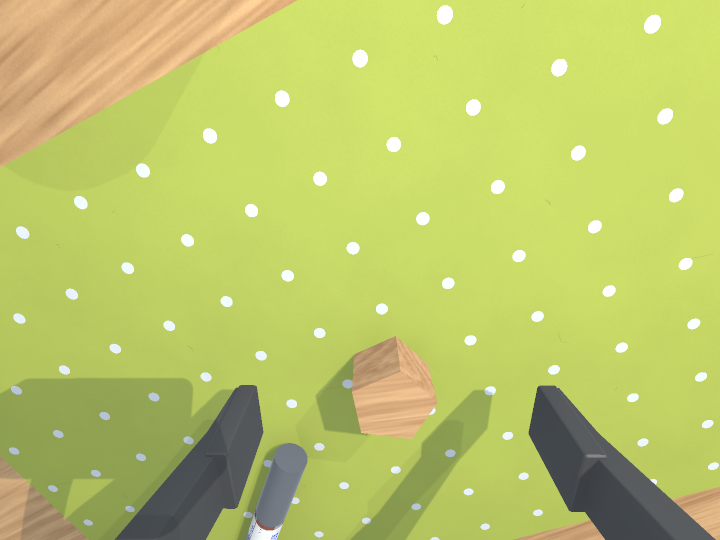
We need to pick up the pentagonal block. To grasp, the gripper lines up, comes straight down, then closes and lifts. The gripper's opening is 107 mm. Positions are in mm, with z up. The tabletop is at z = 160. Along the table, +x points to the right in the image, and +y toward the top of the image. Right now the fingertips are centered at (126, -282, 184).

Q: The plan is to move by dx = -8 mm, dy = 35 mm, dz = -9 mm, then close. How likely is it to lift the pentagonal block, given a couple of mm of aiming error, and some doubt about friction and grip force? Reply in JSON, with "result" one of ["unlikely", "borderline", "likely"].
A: {"result": "unlikely"}

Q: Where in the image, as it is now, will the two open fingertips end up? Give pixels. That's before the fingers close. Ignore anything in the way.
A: (237, 321) and (517, 320)

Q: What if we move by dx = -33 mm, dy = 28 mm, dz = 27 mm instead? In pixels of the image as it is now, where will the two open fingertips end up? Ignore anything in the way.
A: (118, 399) and (474, 400)

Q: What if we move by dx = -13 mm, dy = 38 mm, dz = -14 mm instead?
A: (227, 307) and (499, 306)
